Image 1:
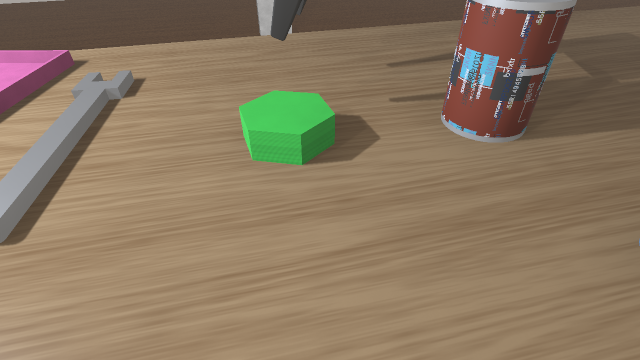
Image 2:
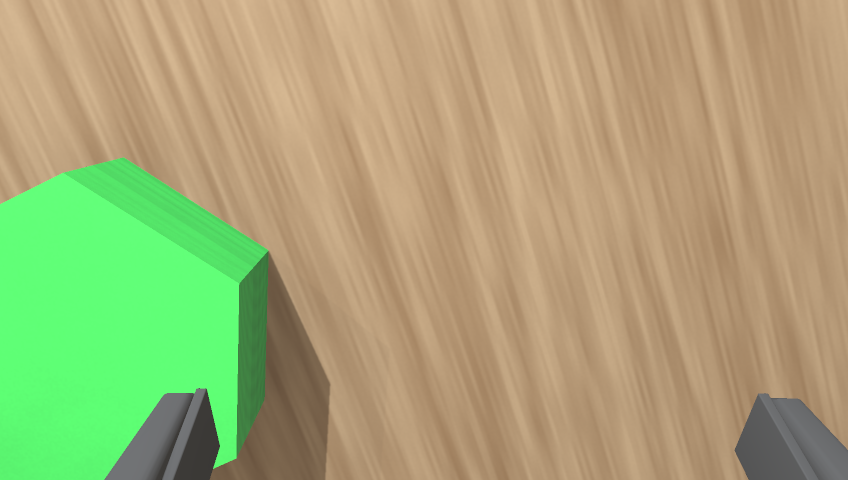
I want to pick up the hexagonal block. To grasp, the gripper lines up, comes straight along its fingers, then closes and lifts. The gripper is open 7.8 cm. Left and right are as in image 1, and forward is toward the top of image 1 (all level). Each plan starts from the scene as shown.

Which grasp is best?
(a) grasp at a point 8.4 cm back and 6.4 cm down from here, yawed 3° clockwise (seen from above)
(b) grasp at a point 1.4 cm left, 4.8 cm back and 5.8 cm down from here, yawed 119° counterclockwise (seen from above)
(a)

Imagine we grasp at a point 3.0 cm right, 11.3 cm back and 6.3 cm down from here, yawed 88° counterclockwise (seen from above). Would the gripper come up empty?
Yes.

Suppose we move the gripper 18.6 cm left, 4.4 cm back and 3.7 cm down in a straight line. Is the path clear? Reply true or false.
true

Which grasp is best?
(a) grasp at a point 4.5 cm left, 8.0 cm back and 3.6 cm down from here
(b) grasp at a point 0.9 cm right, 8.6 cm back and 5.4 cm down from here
(b)

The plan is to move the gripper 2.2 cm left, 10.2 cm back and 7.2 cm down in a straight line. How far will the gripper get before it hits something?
About 7.8 cm

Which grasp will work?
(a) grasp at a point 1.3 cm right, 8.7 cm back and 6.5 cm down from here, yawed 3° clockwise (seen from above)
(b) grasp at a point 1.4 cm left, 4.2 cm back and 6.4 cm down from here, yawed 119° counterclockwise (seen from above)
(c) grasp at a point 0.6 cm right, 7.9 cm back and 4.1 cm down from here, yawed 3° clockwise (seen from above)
(a)
